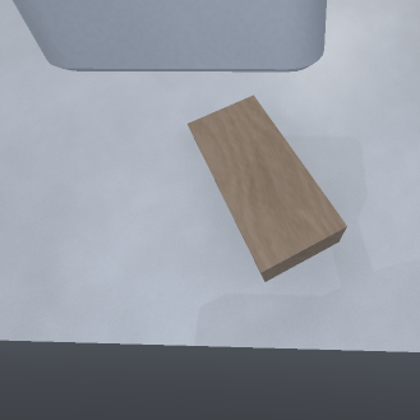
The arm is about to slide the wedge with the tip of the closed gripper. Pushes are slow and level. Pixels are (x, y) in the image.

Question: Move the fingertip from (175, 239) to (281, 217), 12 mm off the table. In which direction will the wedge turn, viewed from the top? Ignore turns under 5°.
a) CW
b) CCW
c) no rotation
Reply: b
